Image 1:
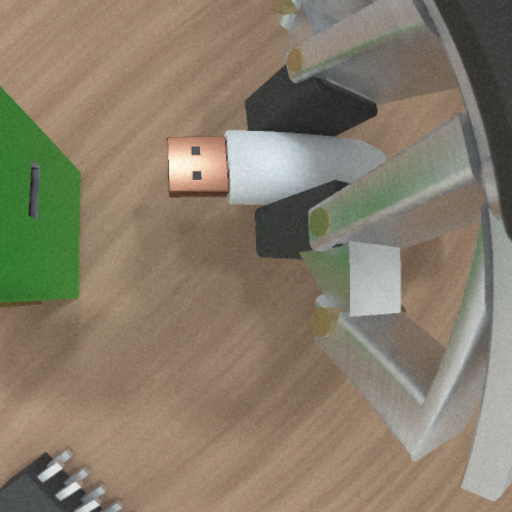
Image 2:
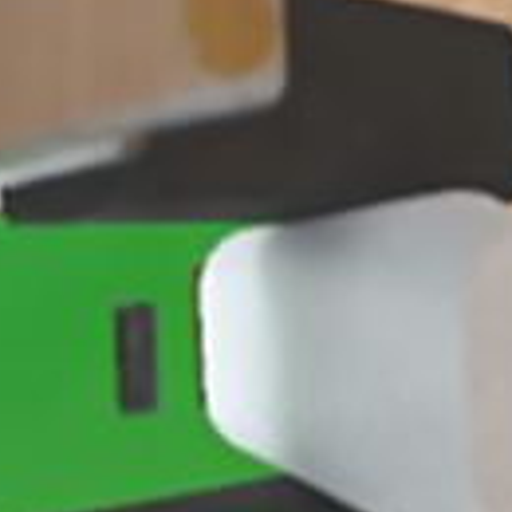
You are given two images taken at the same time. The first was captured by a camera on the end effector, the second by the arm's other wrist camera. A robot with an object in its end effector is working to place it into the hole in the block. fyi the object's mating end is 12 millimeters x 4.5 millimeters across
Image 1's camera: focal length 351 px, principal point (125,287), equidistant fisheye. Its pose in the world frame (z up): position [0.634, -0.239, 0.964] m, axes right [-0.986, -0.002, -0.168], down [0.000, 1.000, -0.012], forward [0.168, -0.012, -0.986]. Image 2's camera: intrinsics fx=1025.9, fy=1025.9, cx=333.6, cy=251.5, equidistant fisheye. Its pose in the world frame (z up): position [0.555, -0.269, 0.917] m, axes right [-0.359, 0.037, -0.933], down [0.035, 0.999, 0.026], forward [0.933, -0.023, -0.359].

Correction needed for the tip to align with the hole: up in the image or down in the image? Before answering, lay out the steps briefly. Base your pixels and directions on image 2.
Tip at (219,333), hole at (136,358)
Gap along the axis ≈ 28.1 mm
Pushed straight in, it lands at (154,322)
Its miss has a component of 35.8 px up in the image
Scale that way ≈ 9.2 px/mm
Offset = 35.8 / 9.2 = 3.9 mm
So: down
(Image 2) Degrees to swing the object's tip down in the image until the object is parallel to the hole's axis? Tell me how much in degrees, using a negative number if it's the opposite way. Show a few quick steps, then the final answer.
Tip at (219,333)
30 mm back along its center line: (358,356)
If it were straight, that would be at (358,356)
The difference has a component of 0.0 px up in the image
At about 18.23 px/mm, that's 0.0 / 18.23 = 0.0 mm
Its back end leans asin(0.0 / 30) = 0° that way
So: 0
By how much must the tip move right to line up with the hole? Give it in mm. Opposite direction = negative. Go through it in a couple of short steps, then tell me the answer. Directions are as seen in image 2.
Tip at (219,333), hole at (136,358)
Gap along the axis ≈ 28.1 mm
Pushed straight in, it lands at (154,322)
Its miss has a component of 17.8 px right
Scale that way ≈ 9.02 px/mm
Offset = 17.8 / 9.02 = 2.0 mm
So: -2.0
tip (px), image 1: (168,167)
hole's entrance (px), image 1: (34,189)
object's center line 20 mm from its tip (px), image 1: (264,167)
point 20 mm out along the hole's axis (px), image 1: (127,183)
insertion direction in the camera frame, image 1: [-0.99, 0.00, 0.17]
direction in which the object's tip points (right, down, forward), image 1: [-0.99, 0.00, 0.17]
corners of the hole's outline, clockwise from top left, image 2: (112,303), (155,301), (160,413), (117,416)
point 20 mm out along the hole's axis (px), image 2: (175,373)
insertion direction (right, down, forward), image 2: [-0.36, 0.03, 0.93]
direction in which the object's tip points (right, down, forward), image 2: [-0.36, 0.03, 0.93]
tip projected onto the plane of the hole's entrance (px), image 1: (39,176)
